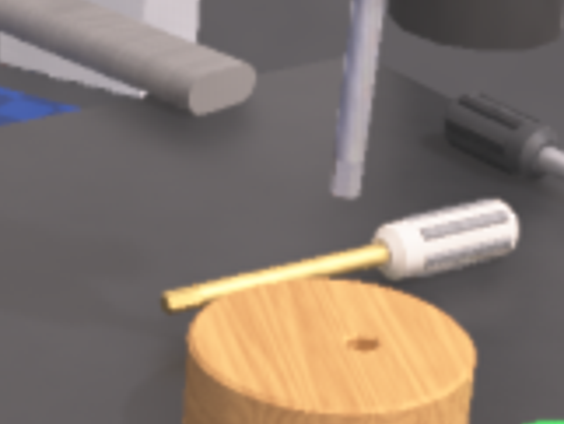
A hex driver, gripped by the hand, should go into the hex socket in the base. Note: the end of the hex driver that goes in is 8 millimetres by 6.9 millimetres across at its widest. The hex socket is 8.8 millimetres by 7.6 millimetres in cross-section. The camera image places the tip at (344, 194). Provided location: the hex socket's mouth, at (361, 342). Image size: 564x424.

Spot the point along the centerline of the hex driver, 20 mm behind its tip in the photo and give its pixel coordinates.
(353, 120)
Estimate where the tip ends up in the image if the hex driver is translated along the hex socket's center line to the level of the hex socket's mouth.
(336, 281)
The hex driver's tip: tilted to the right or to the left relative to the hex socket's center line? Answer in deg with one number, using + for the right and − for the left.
-2
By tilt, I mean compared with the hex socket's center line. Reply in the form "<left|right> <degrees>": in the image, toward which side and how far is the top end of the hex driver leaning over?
right 2
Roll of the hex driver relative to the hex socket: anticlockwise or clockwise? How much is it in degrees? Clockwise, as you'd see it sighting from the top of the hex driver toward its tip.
Unclear from this view: somewhere between 33 degrees clockwise and 20 degrees anticlockwise. A closer look or another angle would help.
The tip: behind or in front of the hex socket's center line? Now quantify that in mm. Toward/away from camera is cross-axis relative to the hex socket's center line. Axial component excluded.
33.5 mm behind
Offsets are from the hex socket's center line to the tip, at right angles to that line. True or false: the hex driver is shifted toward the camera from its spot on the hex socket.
False
